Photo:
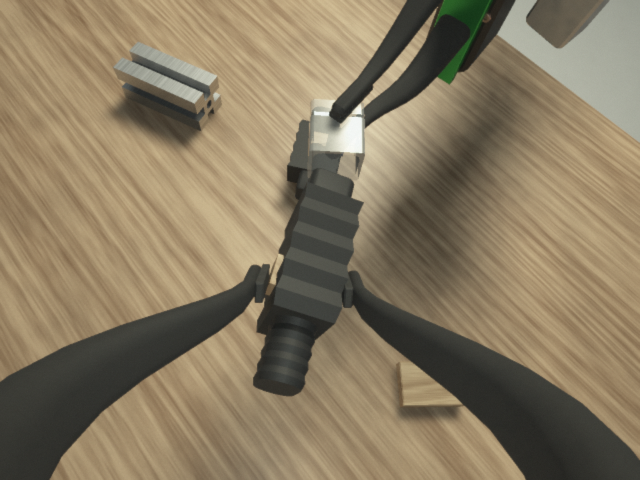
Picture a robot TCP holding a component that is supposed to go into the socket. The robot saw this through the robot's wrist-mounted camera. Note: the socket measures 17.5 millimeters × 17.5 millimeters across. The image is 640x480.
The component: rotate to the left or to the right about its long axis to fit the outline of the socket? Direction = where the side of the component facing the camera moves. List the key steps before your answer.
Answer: Across its tip, its midline runs from (310, 177) to (348, 191)
Matched to the socket, that would run from (309, 180) to (349, 189)
So it's rolled about 12° to the right
Answer: left
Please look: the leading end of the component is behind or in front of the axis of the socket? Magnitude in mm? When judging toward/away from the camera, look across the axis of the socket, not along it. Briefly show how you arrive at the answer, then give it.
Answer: Tip at (329, 184), socket at (334, 166)
Gap along the axis ≈ 10.3 mm
Pushed straight in, it lands at (329, 160)
Its miss has a component of 6.0 px toward the viewer
Scale that way ≈ 1.39 px/mm
Offset = 6.0 / 1.39 = 4.3 mm
Answer: in front, 4.3 mm
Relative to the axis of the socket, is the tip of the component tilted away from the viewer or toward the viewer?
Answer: away
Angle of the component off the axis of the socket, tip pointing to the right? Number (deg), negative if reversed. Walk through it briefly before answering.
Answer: Tip at (329, 184)
50 mm back along its center line: (296, 310)
If it were straight, that would be at (327, 320)
The difference has a component of 30.6 px to the left
At about 3.15 px/mm, that's 30.6 / 3.15 = 9.7 mm
Its back end leans asin(9.7 / 50) = 11° that way, so its tip points to the right
Answer: 11
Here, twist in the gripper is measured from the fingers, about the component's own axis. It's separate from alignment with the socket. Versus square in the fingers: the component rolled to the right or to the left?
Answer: right
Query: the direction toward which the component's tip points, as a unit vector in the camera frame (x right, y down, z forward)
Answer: [0.22, -0.85, 0.49]
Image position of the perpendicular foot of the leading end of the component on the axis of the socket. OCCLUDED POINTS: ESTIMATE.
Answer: (334, 190)
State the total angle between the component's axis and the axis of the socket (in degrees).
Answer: 14 degrees
